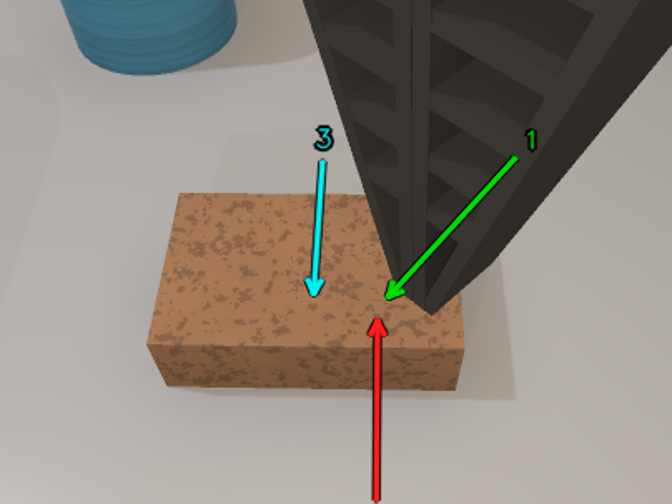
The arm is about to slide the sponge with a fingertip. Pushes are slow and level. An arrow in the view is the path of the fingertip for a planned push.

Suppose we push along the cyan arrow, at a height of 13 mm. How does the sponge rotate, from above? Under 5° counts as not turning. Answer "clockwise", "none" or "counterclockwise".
none

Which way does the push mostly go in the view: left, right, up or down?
down

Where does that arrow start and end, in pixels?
From (322, 162) to (313, 293)
